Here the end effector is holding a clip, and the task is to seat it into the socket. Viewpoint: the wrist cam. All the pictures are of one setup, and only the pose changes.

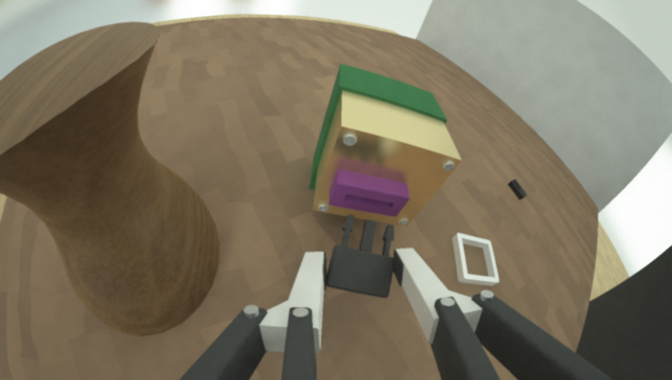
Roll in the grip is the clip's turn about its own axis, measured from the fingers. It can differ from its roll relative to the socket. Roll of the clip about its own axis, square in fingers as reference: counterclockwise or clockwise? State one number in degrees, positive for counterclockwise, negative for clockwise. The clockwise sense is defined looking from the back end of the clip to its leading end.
-9

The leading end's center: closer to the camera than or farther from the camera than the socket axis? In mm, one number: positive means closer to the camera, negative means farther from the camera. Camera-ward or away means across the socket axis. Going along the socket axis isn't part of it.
0

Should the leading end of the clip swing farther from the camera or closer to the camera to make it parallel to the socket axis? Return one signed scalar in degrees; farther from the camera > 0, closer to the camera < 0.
15
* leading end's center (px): (370, 220)
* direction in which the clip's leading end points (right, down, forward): [0.22, -0.89, 0.40]
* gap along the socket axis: 12 mm

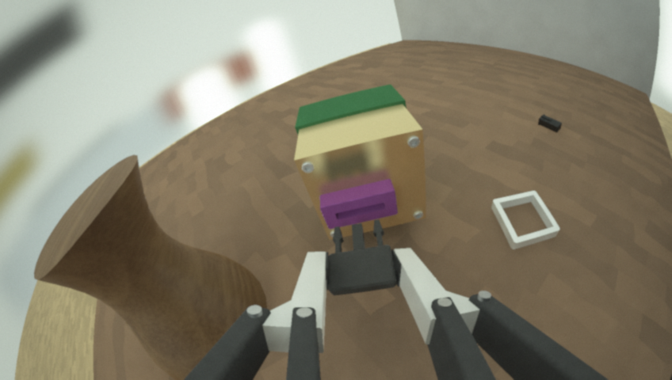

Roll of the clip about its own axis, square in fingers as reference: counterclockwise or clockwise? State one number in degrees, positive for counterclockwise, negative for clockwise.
14

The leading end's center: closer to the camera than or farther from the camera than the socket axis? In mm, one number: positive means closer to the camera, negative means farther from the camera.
-2

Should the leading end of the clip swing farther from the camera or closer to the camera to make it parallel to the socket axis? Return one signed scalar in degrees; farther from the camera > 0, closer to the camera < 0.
5
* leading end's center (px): (357, 225)
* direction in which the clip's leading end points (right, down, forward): [-0.02, -0.71, 0.71]
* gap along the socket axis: 8 mm

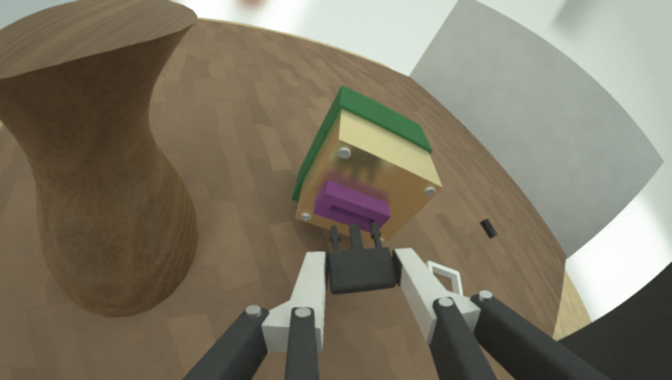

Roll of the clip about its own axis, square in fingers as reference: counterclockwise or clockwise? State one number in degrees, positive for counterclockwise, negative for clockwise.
0

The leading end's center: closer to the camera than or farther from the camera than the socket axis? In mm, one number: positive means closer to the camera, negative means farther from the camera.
2

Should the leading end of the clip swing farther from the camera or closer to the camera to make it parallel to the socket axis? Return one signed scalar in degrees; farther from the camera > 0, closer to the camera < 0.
1
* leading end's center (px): (353, 226)
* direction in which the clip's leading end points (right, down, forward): [-0.09, -0.69, 0.72]
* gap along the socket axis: 9 mm

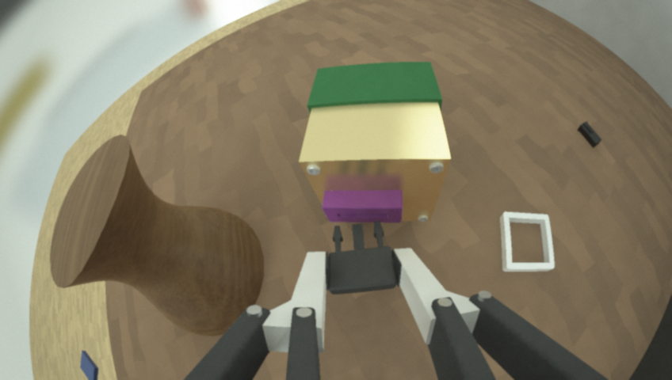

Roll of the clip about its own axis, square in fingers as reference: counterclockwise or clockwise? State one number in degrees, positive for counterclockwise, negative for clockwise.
8

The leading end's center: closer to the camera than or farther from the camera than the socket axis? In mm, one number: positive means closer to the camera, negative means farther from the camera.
-3

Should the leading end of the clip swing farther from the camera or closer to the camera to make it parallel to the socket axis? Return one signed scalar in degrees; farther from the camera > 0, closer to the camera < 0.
-15
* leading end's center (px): (357, 225)
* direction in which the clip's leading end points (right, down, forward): [-0.02, -0.71, 0.71]
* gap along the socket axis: 5 mm

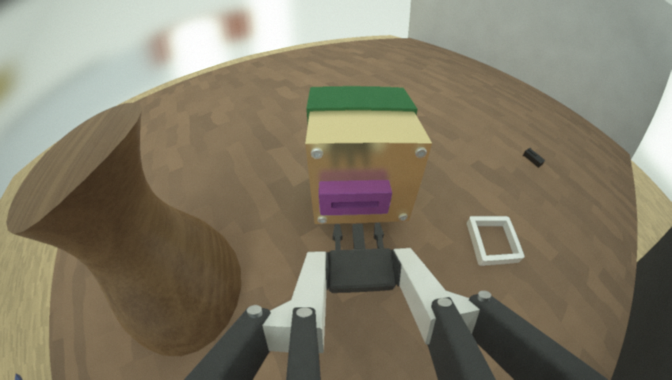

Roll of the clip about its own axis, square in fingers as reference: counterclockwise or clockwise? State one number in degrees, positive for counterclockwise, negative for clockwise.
0

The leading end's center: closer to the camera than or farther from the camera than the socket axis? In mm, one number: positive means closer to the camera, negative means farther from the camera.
0

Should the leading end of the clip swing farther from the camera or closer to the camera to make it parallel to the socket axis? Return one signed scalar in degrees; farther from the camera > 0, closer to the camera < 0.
0
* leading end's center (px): (357, 225)
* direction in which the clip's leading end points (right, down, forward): [-0.02, -0.71, 0.71]
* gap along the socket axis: 15 mm

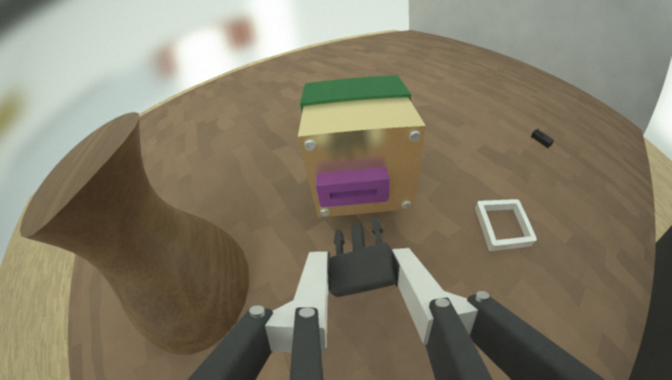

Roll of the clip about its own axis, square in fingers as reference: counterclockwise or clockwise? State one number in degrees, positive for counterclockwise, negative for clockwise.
26

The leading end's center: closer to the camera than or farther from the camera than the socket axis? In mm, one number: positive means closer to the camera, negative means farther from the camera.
-5

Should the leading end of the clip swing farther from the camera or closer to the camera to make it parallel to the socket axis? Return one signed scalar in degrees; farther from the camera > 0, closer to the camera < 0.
0
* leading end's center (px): (357, 225)
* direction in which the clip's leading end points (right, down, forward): [-0.02, -0.71, 0.71]
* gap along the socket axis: 19 mm
